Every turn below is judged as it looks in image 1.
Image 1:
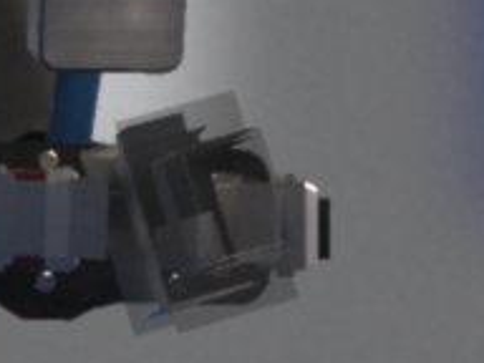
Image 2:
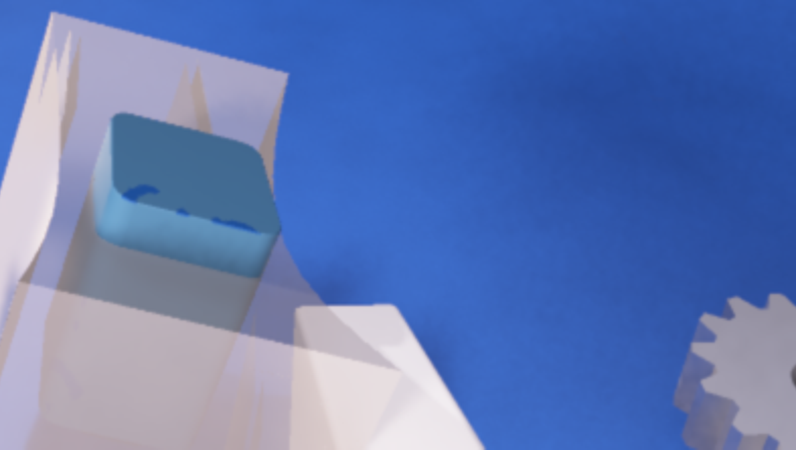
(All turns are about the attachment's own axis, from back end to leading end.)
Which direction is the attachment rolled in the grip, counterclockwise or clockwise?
Counterclockwise
